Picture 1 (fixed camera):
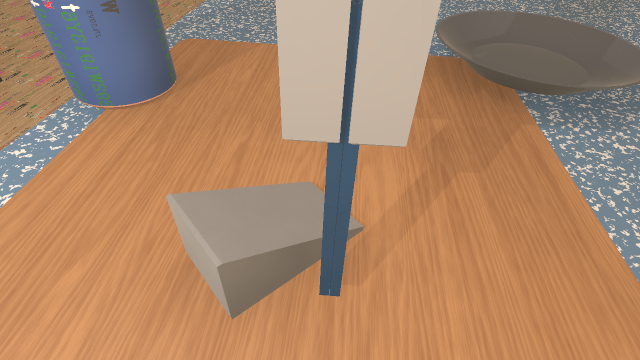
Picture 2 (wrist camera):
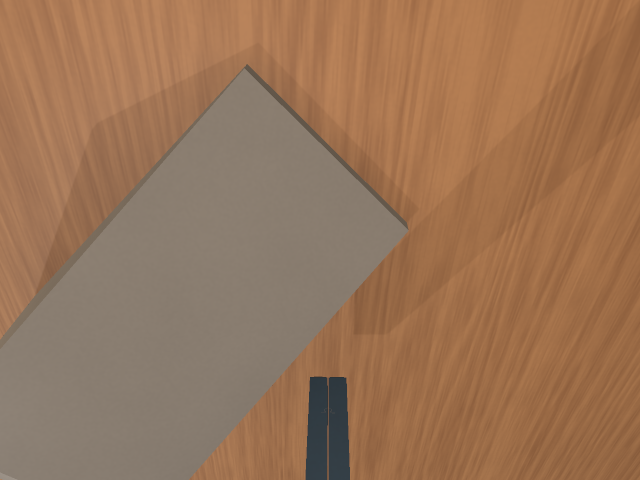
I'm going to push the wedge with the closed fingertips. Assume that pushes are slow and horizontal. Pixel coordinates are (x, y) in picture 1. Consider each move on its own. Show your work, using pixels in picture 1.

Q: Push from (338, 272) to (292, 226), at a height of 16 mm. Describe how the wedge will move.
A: Center of mass: (257, 234)
Looking along the push, its line passes 13 mm right of the center of mass.
Pushing on the right turns it counterclockwise.
Answer: It slides, and turns counterclockwise by about 25° (seen from above).

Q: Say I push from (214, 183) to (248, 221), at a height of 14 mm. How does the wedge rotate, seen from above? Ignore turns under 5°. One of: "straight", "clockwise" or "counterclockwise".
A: Center of mass: (257, 234)
The line of the push goes through the center of mass.
That leaves almost no lever to turn it.
Answer: straight

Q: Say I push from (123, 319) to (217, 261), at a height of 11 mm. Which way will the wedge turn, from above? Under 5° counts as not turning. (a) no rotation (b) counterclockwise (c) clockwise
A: Center of mass: (257, 234)
The line of the push goes through the center of mass.
That leaves almost no lever to turn it.
Answer: a

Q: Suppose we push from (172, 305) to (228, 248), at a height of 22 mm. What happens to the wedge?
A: Center of mass: (257, 234)
The line of the push goes through the center of mass.
That leaves almost no lever to turn it.
Answer: It slides along with almost no turn.

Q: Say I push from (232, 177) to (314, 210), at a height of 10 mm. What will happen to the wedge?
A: Center of mass: (257, 234)
Looking along the push, its line passes 28 mm left of the center of mass.
Pushing on the left turns it clockwise.
Answer: It slides, and turns clockwise by about 40° (seen from above).
